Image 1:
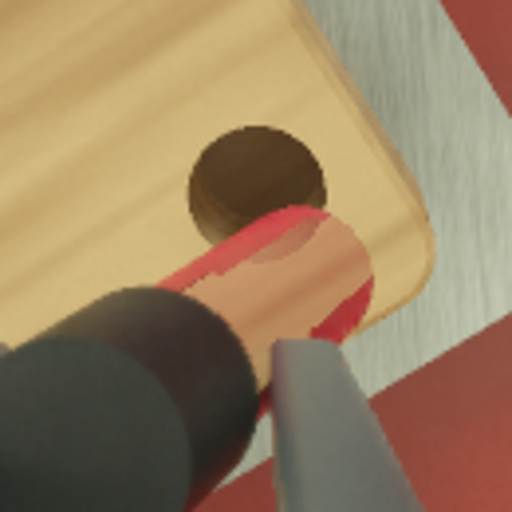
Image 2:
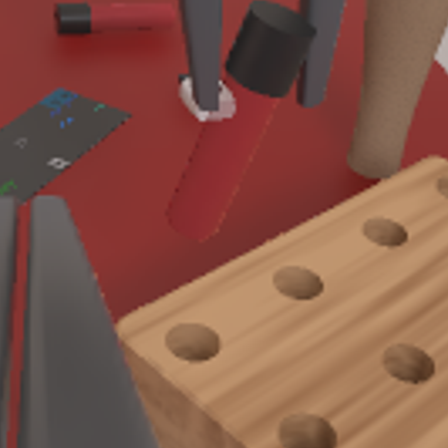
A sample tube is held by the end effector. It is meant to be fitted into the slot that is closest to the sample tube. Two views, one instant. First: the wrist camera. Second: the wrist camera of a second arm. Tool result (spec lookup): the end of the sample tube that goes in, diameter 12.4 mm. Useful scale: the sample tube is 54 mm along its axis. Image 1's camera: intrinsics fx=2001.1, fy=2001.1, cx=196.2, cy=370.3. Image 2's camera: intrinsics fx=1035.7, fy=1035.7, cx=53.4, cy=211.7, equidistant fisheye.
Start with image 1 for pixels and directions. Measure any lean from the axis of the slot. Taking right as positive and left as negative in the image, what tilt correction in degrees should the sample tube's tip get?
-15°

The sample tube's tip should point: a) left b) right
a

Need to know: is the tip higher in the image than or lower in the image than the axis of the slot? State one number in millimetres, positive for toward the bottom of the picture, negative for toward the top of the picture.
0.2

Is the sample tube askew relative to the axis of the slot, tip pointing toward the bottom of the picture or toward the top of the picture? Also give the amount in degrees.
Down, 1°

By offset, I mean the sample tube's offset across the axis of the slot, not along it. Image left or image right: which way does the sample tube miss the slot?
Image right

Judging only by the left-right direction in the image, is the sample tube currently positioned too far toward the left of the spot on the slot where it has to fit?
No
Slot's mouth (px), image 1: (256, 195)
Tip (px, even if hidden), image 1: (305, 276)
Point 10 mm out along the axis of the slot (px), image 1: (254, 213)
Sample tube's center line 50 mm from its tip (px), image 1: (98, 436)
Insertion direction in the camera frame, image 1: [0.05, -0.27, 0.96]
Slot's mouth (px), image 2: (193, 341)
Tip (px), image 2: (190, 224)
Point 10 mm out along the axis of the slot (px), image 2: (198, 312)
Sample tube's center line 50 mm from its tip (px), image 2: (275, 35)
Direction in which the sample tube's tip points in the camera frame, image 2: [-0.29, 0.78, 0.56]
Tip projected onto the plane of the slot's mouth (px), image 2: (173, 342)
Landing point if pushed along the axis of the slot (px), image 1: (306, 197)

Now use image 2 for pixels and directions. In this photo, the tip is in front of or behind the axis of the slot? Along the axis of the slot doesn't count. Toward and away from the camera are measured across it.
In front

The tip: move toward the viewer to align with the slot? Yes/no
No
